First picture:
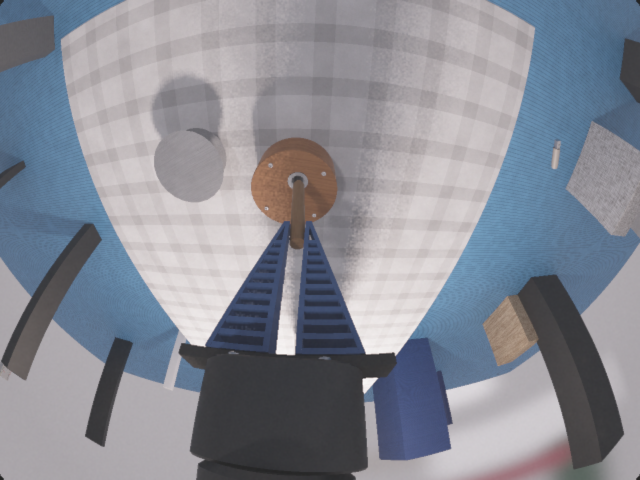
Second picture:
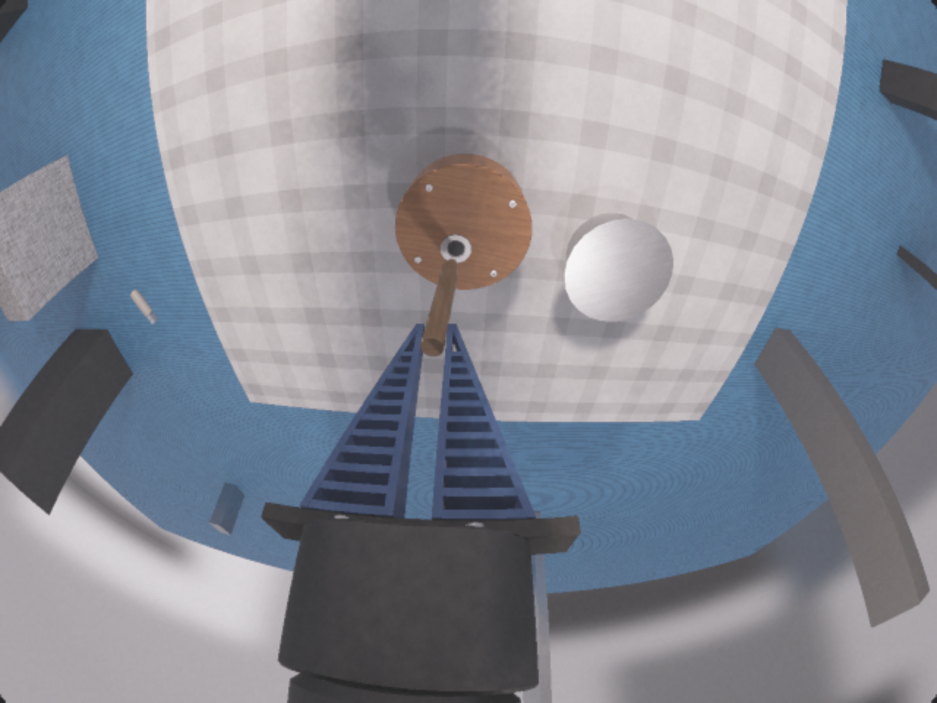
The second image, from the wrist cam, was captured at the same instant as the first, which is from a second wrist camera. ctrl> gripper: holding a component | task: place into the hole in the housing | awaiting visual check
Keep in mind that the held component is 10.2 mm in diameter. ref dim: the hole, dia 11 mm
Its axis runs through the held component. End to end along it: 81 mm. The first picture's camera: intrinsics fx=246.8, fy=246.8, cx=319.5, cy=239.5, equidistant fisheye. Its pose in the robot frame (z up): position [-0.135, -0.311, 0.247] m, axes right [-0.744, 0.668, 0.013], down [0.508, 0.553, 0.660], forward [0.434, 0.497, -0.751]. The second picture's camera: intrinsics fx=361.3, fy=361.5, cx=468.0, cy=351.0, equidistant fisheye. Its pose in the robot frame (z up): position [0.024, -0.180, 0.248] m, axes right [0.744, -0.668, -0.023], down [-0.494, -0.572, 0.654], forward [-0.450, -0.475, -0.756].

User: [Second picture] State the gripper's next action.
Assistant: Tilt the component's back end 3 degrees right, pivoting on its leading end. Move the component 1.1 mm right and 4.5 mm closer to the camera. Then slide it straight in.
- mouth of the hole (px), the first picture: (297, 181)
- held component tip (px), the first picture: (298, 182)
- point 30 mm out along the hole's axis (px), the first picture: (295, 198)
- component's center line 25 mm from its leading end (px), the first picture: (298, 197)
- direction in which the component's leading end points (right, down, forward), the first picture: [-0.06, -0.67, 0.74]
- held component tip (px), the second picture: (452, 262)
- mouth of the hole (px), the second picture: (455, 249)
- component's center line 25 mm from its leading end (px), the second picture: (447, 282)
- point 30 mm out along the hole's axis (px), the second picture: (452, 271)
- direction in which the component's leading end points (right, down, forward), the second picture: [0.07, -0.65, 0.76]
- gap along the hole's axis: 10.5 mm
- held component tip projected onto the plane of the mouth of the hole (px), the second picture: (453, 255)
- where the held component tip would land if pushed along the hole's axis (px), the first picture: (299, 177)
